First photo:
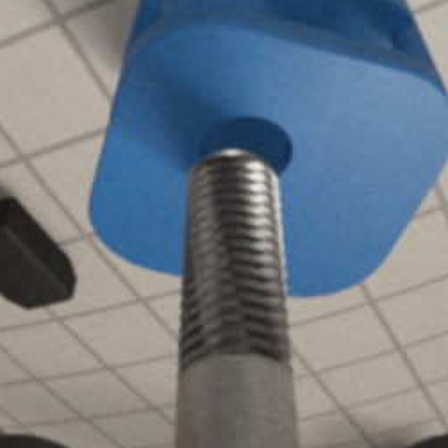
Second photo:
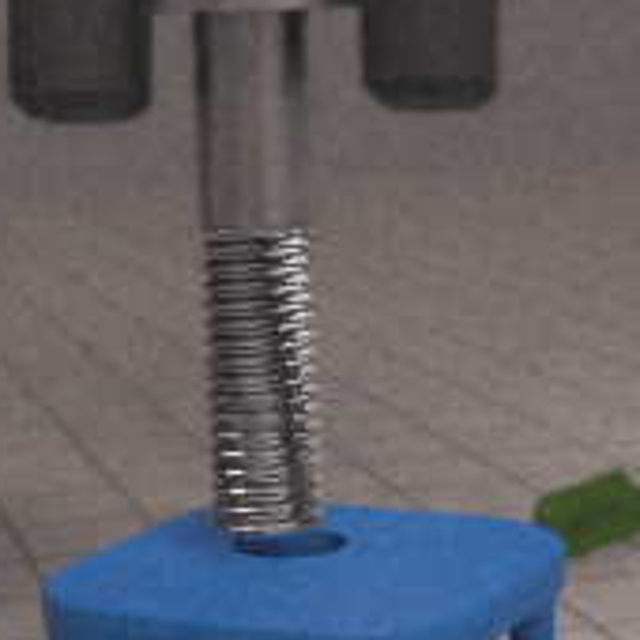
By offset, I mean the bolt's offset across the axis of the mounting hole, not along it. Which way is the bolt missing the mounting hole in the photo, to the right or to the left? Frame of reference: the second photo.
It's missing it to the left.
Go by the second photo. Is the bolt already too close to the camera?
Yes
